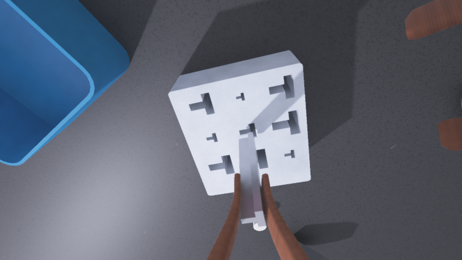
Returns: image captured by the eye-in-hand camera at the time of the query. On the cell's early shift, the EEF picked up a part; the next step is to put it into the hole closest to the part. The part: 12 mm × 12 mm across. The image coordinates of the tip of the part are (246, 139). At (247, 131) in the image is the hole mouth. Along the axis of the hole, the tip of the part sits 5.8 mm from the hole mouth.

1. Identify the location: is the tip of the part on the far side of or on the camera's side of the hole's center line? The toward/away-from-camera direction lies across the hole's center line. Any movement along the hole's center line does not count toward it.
Far side

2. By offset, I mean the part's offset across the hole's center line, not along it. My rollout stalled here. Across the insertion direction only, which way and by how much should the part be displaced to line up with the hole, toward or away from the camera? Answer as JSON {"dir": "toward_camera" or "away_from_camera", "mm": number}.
{"dir": "toward_camera", "mm": 3.8}

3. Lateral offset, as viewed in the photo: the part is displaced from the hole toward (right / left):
Left

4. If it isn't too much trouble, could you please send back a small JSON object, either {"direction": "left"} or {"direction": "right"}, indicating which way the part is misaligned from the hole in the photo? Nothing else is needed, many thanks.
{"direction": "left"}

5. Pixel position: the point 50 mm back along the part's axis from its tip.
(250, 185)

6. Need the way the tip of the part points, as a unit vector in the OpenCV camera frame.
[0.02, -0.53, 0.85]

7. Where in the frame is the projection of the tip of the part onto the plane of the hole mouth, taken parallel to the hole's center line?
(246, 135)
